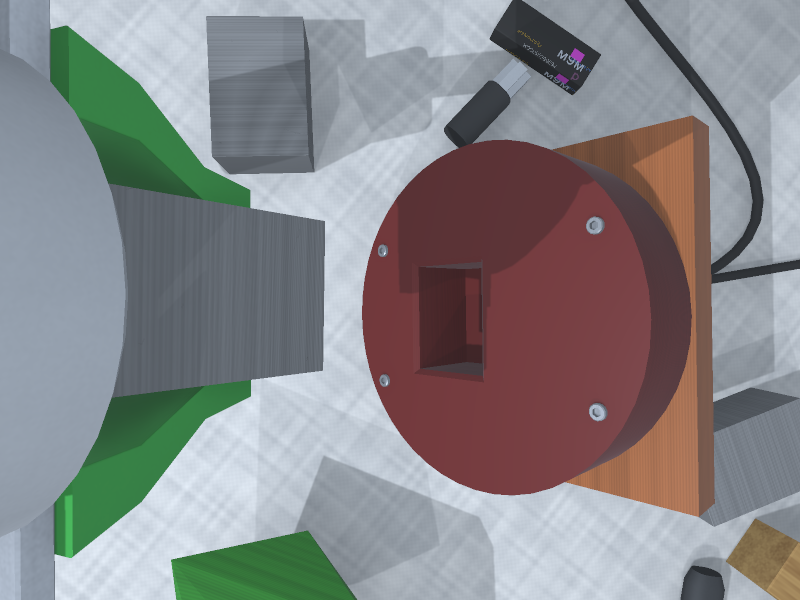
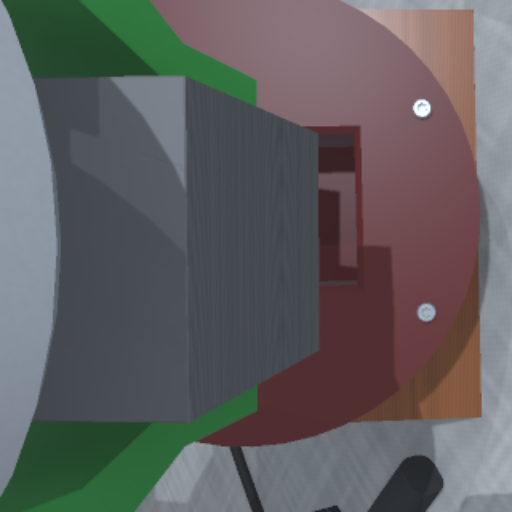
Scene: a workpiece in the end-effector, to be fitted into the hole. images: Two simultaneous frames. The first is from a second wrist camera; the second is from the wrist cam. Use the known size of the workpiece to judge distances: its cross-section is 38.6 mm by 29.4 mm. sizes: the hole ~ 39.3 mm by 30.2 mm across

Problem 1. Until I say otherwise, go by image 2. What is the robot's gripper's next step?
Tilt the workpiece's rear end 7.7 degrees right, pivoting on its leading end. Move the workpiece 0.5 mm right and 8.5 mm up in the image. Then slide it straight in.
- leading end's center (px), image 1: (287, 295)
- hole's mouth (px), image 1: (445, 318)
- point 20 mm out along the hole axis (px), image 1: (406, 320)
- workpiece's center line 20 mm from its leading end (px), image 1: (223, 294)
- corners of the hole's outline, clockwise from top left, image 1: (415, 266), (477, 261), (479, 376), (416, 369)
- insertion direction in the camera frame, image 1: [0.72, -0.01, 0.69]
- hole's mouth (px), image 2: (296, 210)
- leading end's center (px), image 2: (237, 242)
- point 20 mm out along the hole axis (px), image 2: (283, 206)
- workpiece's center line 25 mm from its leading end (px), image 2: (178, 244)
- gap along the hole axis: 66.1 mm
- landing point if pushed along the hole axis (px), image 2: (294, 243)
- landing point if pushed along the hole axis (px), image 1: (446, 295)

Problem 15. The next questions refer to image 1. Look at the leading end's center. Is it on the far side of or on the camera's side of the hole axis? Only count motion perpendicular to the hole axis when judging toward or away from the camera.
camera's side

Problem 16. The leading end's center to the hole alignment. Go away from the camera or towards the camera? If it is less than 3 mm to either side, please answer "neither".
neither

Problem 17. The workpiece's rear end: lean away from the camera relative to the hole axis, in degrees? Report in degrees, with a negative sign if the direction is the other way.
-7.7

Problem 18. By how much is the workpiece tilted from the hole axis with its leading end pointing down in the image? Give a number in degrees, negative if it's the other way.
0.9
